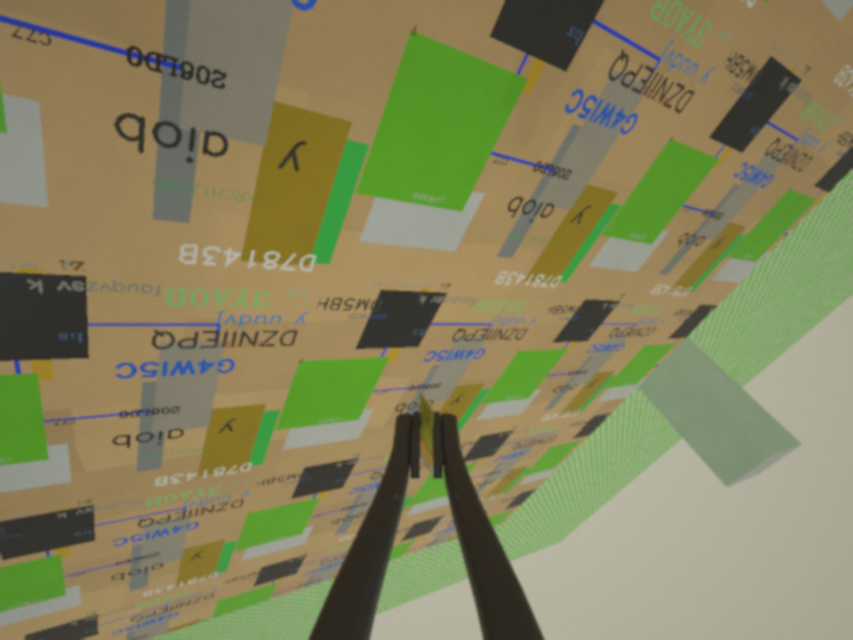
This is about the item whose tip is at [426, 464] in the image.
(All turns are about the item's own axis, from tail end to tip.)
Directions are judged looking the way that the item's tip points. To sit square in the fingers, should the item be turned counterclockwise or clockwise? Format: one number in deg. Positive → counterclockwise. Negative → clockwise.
-27
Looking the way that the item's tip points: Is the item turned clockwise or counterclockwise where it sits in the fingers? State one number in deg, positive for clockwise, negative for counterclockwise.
-27
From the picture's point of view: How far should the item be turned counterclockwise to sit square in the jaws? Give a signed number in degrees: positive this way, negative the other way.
-27
